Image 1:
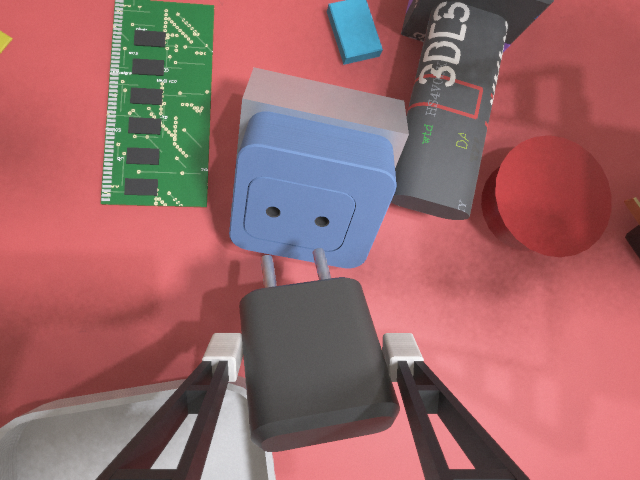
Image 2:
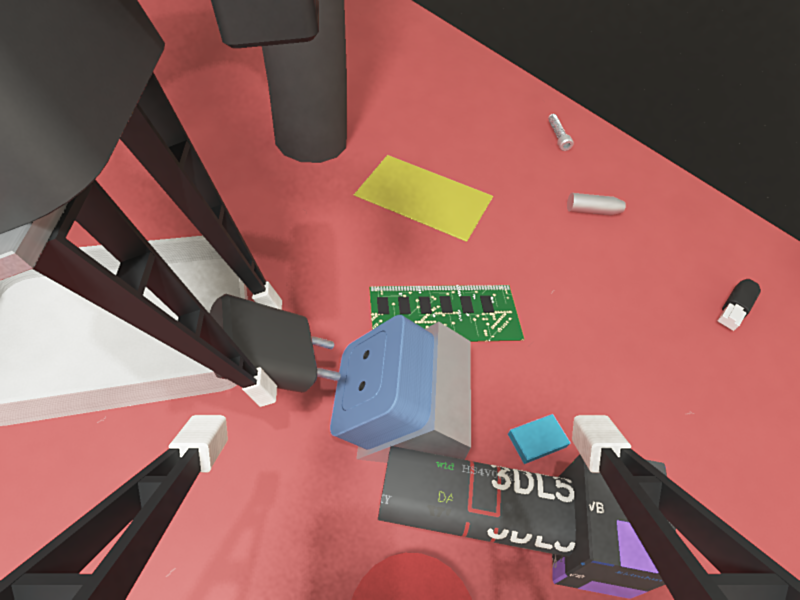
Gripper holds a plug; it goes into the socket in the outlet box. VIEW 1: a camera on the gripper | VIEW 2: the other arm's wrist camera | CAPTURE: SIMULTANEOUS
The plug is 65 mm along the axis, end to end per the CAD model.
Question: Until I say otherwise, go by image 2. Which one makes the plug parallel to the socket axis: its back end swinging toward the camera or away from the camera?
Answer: Away

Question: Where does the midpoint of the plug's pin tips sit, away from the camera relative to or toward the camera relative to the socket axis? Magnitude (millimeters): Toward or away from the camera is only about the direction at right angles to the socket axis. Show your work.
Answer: Image 2: tip at (335, 360), socket at (364, 370)
Image 1: tip at (292, 254), socket at (297, 216)
Let g be the gap along the axis, d the offset away from image 2's camera, and s the offset downward in image 2
s ≈ 2.5 mm
In image 2 it looks 15.3 mm out along the axis: 0.87 g + 0.5 d = 15.3
In image 1 it looks 0.0 mm across the axis (right is positive): -0.64 d + 0.77 s = 0.0
Solving: g = 15.9 mm, d = 3.0 mm
Answer: 3.0 mm away

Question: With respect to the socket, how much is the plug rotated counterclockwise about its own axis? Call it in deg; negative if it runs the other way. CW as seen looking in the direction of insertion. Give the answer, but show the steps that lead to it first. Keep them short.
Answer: Across its tip, its midline runs from (331, 342) to (339, 380)
Matched to the socket, that would run from (334, 340) to (336, 382)
So it's rolled about 11° counterclockwise
Answer: 11

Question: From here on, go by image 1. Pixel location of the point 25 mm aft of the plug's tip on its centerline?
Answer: (303, 311)

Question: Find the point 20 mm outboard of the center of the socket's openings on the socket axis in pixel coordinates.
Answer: (292, 255)

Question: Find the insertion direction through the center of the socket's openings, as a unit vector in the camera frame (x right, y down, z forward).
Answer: [0.07, -0.70, 0.71]

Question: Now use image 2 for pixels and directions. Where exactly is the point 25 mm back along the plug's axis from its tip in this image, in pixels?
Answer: (294, 351)

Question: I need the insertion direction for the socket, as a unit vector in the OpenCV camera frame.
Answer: [0.74, 0.46, 0.49]

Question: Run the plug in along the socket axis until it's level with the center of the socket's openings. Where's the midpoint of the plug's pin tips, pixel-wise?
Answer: (359, 373)

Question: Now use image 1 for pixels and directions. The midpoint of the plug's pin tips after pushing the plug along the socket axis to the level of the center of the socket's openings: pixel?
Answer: (296, 224)

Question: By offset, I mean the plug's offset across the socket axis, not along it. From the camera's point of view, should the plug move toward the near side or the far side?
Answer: Toward the near side.

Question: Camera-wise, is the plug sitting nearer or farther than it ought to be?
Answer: farther
